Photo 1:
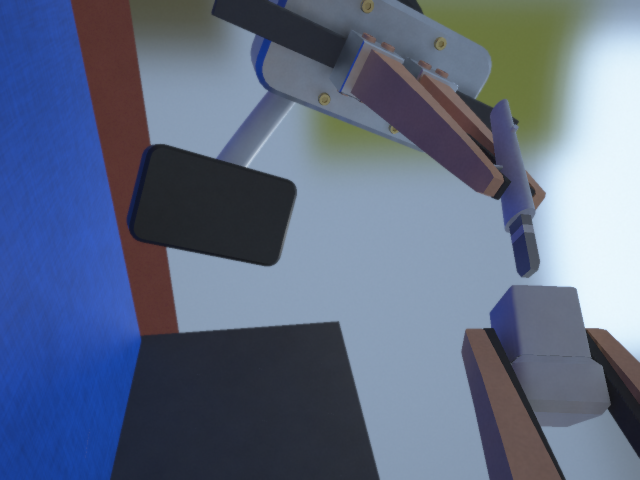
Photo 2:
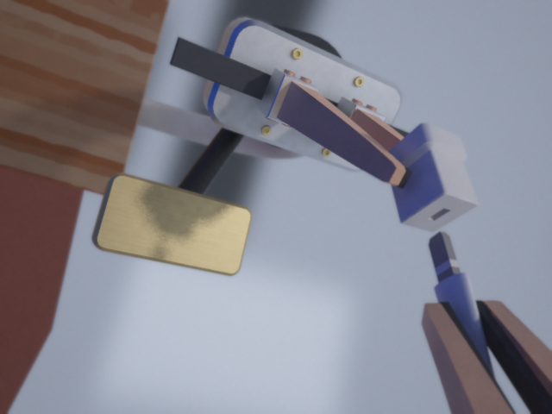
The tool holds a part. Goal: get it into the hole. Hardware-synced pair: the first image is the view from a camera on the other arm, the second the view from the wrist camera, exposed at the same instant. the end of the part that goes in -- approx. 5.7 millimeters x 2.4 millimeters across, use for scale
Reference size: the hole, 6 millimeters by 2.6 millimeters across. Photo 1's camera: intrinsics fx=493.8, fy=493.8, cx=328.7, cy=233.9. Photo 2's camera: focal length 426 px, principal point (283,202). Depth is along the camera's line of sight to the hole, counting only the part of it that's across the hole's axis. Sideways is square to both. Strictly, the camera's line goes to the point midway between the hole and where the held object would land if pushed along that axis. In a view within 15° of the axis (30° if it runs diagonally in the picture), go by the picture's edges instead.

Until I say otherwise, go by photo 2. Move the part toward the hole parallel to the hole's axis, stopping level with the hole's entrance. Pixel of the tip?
(432,218)
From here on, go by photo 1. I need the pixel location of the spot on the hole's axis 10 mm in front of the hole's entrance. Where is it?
(523,257)
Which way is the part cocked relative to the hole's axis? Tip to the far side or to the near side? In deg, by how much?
0 degrees
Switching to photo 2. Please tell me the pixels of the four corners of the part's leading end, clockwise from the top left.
(429,238), (439,231), (445,232), (434,239)
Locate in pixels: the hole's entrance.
(438,214)
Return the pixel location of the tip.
(437,235)
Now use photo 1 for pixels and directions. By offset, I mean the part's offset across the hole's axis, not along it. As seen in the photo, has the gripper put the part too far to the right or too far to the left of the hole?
It has put it too far to the right.
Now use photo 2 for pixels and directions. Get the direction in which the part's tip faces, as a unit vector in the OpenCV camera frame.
[-0.05, -0.83, 0.56]
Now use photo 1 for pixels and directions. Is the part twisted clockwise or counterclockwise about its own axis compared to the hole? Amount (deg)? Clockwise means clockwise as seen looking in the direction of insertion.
counterclockwise, 8 degrees
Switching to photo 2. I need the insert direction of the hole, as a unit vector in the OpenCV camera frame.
[-0.06, -0.83, 0.55]
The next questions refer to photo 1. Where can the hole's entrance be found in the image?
(529,300)
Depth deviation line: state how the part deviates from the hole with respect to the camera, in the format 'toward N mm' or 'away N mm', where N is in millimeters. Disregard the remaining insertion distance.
toward 2.1 mm
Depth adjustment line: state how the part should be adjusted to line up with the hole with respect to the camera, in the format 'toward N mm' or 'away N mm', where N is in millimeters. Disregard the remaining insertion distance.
away 2.1 mm
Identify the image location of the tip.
(529,273)
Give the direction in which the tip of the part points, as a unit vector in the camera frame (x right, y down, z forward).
[-0.02, 0.88, -0.48]
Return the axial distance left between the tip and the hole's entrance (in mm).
5.1 mm
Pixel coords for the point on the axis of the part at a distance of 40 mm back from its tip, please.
(502,128)
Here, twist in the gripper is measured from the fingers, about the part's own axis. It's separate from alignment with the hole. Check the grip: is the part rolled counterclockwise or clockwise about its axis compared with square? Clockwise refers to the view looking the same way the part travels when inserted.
clockwise
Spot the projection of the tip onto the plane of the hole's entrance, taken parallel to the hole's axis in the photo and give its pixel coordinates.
(533,296)
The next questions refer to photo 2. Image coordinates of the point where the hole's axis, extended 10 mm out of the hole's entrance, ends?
(449,248)
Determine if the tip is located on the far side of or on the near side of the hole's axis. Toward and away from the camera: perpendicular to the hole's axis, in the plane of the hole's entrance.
far side
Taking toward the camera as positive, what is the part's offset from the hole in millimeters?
-1.2 mm
